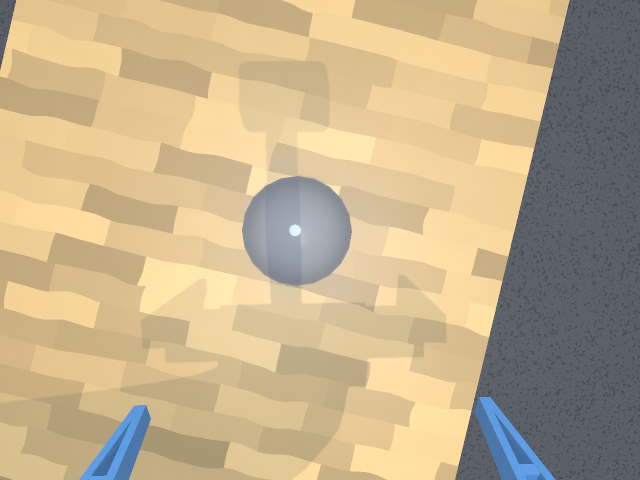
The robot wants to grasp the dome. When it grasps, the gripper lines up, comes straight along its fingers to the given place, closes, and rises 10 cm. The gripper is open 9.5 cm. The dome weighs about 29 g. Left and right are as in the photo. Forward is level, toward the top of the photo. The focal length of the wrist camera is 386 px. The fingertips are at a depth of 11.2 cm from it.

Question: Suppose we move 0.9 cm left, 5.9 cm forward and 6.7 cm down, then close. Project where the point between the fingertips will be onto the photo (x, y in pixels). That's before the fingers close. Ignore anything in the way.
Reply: (293, 215)

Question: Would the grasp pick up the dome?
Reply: No

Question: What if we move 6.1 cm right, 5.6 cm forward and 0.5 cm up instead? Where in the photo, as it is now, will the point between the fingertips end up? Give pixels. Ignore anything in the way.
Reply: (532, 213)

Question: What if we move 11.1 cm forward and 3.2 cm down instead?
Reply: (313, 69)

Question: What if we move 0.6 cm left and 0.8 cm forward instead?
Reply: (294, 380)

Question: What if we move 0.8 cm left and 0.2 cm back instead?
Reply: (285, 414)

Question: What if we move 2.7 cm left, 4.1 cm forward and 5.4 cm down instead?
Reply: (250, 256)

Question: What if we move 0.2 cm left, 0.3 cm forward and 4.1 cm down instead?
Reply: (309, 353)

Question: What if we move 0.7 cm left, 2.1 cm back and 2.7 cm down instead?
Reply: (294, 432)
